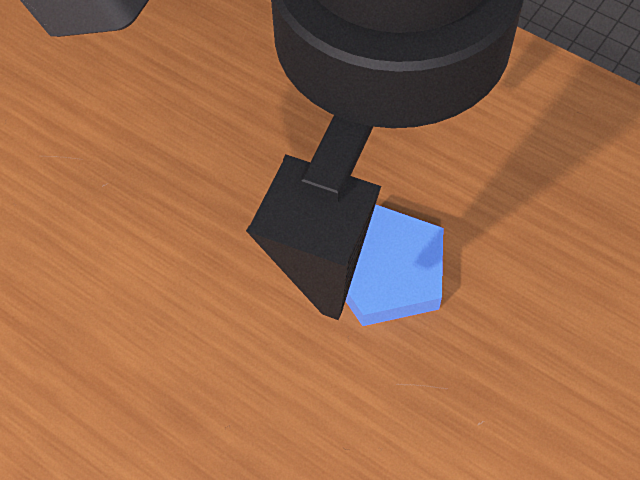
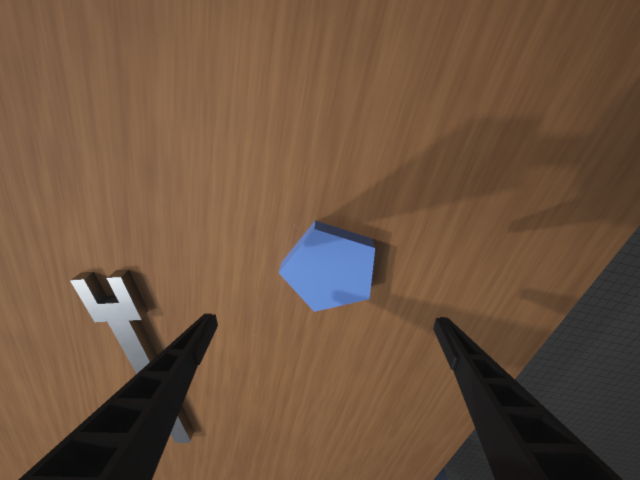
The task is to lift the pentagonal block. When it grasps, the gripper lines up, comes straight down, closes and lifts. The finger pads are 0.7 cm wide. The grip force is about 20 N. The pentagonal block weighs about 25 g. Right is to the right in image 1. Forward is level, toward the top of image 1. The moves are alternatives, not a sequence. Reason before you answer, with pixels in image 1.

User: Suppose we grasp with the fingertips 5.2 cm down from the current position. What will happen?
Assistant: Open fingertips: [335, 356] and [409, 184]
Their height above the table: 0.6 cm
Way in: clear.
The fingers overlap it by 0.6 cm from their tips.
Width at the pads: 5.3 cm
Once gripped, the pads press on it about 20° from head-on.
Weight: about 25 g
Center of mass: [387, 264], 0.6 cm horizontally from the middle of where it's gripped
The pads can hold that.
Answer: It's held firmly, and lifts cleanly.

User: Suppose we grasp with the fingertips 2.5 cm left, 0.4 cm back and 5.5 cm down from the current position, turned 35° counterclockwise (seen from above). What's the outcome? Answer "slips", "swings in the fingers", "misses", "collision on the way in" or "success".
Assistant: Open fingertips: [298, 190] and [343, 371]
Their height above the table: 0.3 cm
Way in: clear.
The fingers overlap it by 0.9 cm from their tips.
They meet a corner or a slope.
That's too steep for friction to hold.
Answer: slips
